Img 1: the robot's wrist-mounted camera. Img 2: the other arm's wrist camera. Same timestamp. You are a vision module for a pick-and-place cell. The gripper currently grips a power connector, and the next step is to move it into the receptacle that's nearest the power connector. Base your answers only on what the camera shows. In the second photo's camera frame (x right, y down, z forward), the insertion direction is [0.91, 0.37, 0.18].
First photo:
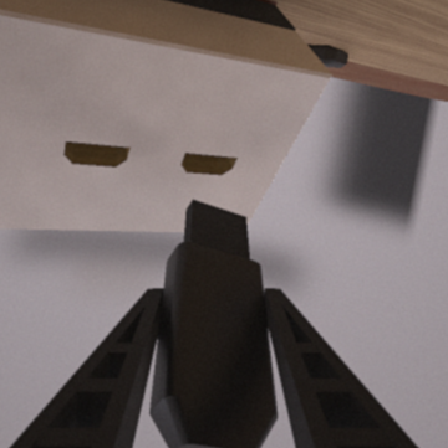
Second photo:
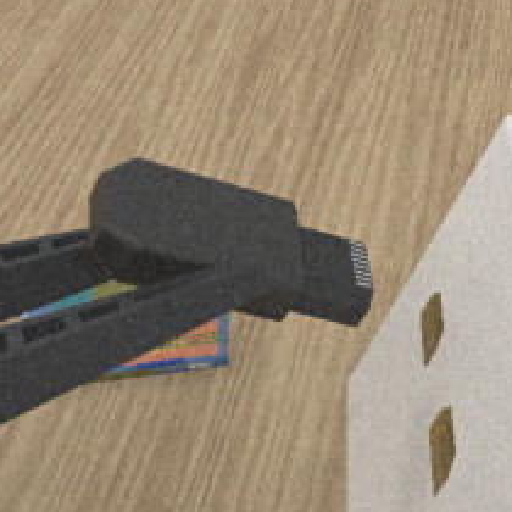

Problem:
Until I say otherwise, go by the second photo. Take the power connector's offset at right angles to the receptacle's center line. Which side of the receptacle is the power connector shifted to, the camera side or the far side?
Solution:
The camera side, 2.6 mm.
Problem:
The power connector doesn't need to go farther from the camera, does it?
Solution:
Yes, it does.
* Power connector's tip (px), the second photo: [360, 280]
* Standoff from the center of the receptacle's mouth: 18.1 mm
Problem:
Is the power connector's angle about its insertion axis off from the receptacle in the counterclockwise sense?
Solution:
No.
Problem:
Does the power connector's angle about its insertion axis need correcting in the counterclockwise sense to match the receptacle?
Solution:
Yes.
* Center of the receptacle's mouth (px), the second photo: [431, 325]
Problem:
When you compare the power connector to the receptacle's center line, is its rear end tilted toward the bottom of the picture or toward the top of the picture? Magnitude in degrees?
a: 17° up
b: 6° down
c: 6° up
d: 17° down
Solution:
b
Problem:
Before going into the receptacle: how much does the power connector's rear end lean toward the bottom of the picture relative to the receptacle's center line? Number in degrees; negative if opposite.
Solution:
6
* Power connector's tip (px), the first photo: [214, 215]
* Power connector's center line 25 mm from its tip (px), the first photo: [214, 293]
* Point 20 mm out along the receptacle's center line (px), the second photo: [343, 291]
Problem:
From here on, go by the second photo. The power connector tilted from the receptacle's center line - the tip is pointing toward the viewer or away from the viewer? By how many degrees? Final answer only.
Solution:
11° away
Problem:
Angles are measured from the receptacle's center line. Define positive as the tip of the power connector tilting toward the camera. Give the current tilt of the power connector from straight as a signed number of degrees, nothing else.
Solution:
-11
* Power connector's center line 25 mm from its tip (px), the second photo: [248, 250]
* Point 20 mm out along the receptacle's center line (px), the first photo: [221, 212]
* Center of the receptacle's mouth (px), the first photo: [208, 164]
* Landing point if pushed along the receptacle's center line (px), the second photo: [441, 311]
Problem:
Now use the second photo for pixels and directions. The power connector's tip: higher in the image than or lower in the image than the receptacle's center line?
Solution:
Higher
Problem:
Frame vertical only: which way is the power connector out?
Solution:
Toward the top
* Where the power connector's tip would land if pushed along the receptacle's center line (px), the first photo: [203, 173]
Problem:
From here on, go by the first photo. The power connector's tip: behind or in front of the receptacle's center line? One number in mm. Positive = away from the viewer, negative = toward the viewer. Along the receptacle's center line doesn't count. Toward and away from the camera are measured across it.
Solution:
3.4
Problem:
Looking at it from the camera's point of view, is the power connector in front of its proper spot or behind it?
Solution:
behind
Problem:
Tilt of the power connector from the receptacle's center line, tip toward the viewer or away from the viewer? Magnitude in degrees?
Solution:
5° away
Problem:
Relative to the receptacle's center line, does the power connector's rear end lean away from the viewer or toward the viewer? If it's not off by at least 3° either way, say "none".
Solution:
Toward
